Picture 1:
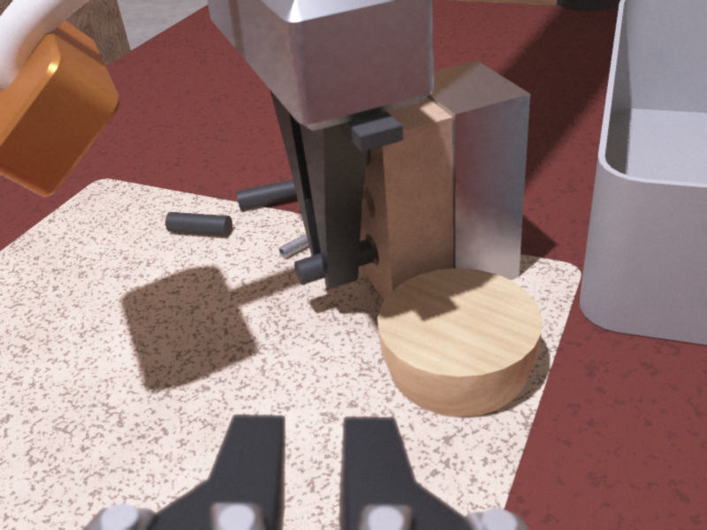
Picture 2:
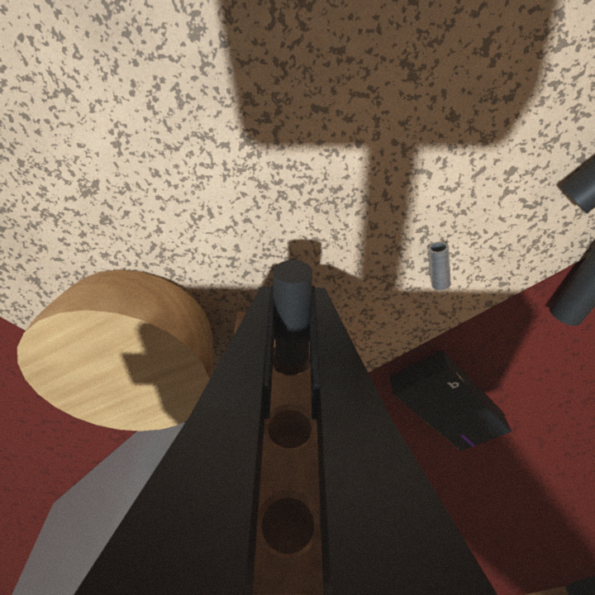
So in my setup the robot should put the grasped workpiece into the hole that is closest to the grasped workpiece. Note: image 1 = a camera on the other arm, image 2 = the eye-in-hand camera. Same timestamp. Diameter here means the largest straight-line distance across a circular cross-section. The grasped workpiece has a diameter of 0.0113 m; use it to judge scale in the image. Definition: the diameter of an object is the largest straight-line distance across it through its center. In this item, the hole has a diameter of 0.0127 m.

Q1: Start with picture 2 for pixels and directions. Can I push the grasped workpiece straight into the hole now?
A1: Yes. It's lined up and straight, so slide it straight in.
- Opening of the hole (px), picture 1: (372, 249)
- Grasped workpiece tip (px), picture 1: (369, 250)
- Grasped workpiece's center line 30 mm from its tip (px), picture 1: (308, 270)
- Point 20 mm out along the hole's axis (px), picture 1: (331, 262)
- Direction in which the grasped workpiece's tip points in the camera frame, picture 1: [0.92, -0.30, 0.26]
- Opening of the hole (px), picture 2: (290, 357)
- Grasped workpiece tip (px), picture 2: (292, 354)
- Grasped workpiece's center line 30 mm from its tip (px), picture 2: (292, 285)
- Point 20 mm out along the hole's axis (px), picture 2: (291, 314)
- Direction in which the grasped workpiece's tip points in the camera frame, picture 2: [-0.01, 0.77, 0.64]
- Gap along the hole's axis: 1.1 mm
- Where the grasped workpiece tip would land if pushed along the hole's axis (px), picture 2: (291, 357)
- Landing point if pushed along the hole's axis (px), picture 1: (371, 249)
